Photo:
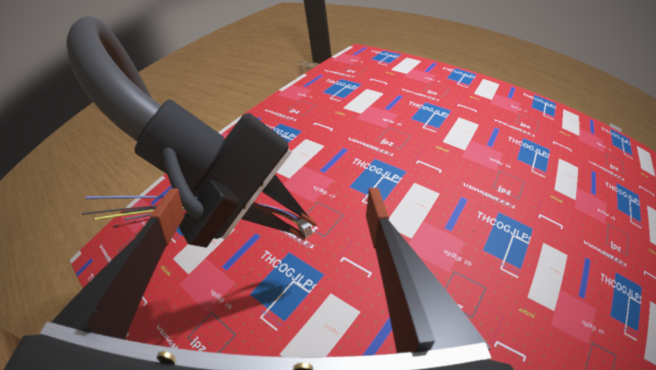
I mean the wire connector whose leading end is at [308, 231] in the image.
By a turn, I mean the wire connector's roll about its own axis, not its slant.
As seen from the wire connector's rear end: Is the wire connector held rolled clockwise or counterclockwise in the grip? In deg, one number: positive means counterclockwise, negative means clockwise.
31
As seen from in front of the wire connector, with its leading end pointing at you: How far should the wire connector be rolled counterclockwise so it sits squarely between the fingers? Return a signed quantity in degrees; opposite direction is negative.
31
